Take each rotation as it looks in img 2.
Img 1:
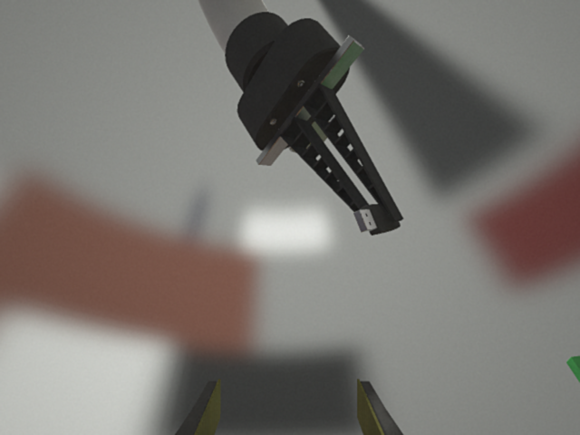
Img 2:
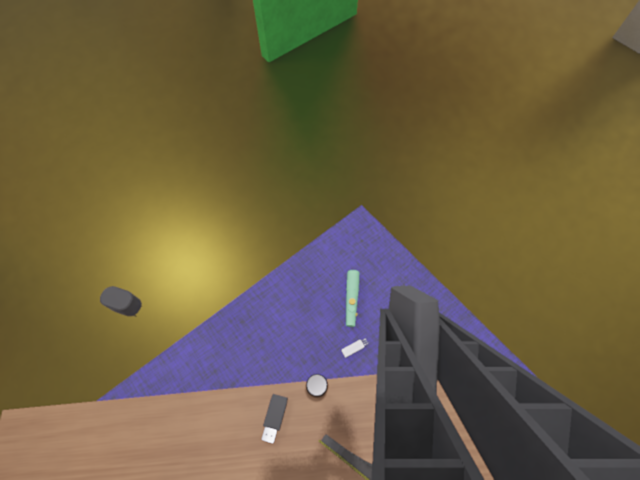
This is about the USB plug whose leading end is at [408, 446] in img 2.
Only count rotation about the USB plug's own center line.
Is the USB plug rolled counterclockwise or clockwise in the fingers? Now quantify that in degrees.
counterclockwise, 14°
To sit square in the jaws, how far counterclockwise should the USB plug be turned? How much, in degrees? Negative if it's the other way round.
-14
